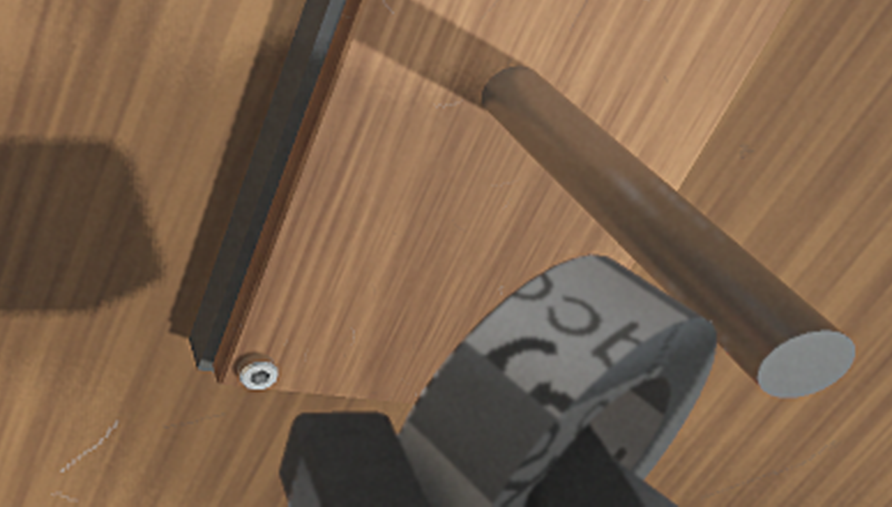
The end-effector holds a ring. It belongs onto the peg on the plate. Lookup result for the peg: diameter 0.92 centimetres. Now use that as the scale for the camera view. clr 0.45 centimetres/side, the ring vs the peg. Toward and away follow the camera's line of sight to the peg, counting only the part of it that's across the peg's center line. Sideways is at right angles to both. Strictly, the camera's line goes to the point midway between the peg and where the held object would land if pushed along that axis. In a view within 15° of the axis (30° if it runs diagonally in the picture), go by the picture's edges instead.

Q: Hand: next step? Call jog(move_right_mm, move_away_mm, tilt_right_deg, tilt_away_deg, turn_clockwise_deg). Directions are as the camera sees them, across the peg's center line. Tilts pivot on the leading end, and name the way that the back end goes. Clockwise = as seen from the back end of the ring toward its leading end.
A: jog(21.8, 29.1, -17, -18, 0)
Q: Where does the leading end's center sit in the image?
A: [506, 392]
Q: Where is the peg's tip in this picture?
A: [806, 365]
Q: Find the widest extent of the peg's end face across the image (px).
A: 102 px
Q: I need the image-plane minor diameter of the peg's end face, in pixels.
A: 58 px
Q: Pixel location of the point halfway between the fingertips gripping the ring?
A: [425, 440]
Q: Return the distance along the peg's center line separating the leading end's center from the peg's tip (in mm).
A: 7.3 mm
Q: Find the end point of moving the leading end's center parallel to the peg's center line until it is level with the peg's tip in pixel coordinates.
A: [461, 325]
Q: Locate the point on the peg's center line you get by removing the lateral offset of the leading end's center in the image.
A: [879, 432]
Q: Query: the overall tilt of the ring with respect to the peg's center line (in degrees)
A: 25°
